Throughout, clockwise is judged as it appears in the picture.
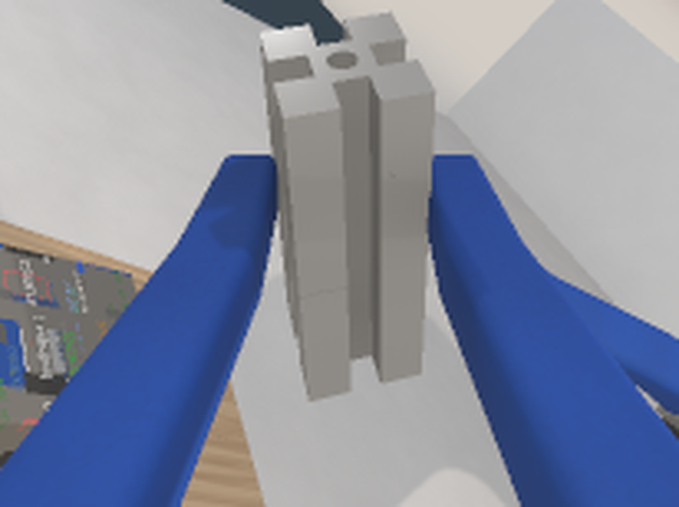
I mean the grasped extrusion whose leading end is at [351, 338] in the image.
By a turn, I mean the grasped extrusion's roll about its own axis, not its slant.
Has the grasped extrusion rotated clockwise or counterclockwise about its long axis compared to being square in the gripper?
Counterclockwise
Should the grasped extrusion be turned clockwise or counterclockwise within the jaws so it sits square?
Clockwise
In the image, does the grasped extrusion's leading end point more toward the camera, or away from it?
Away
